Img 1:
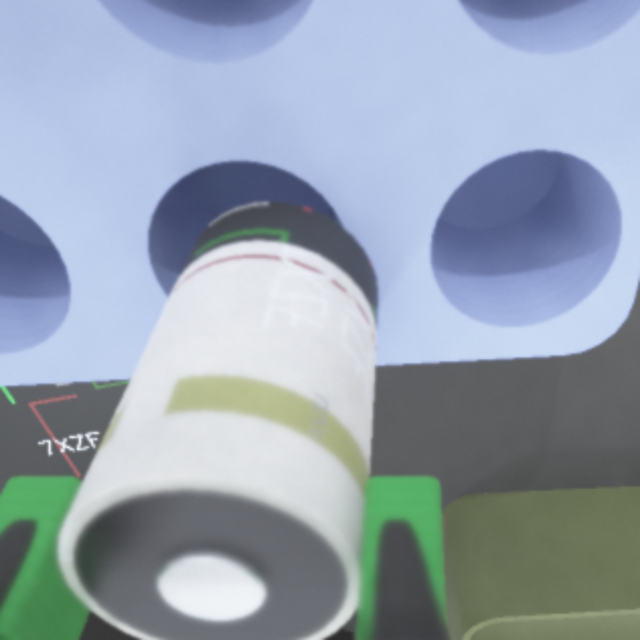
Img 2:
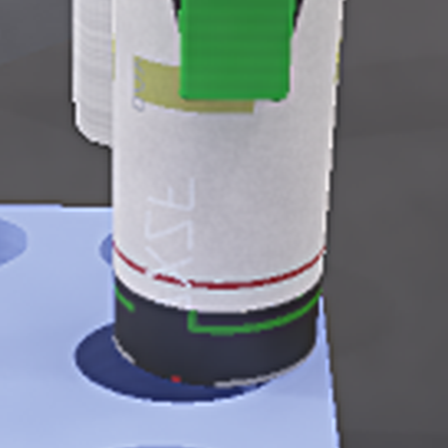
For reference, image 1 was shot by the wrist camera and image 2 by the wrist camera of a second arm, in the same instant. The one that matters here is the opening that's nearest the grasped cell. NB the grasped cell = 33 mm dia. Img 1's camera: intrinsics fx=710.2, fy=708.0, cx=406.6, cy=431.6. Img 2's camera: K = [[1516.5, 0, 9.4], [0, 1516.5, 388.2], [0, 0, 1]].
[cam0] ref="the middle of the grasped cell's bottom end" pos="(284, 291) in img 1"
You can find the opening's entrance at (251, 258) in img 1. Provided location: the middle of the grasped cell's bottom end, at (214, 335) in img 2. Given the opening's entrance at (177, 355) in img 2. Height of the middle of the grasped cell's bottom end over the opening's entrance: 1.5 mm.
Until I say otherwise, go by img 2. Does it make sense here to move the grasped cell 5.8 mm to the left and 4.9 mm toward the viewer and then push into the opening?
Not yet. Tilt the grasped cell's back end 5 deg away from the viewer, pivoting on its leading end. Then make that move, and slide it straight in.

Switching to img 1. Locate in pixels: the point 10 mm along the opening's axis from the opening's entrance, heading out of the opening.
(246, 289)

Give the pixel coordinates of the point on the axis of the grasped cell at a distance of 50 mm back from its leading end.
(231, 507)

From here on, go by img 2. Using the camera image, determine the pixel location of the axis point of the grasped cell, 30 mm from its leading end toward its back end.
(220, 165)

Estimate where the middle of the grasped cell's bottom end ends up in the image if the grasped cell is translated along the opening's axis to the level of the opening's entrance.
(214, 343)

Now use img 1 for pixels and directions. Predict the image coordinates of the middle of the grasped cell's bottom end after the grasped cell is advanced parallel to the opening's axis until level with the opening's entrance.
(284, 287)

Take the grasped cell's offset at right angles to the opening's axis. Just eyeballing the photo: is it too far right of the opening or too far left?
It's too far right.

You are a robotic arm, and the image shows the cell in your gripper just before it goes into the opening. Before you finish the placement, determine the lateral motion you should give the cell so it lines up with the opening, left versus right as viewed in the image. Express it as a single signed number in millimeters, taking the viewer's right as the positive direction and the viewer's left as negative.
-6.1 mm

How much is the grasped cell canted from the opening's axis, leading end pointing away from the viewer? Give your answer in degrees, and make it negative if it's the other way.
-1
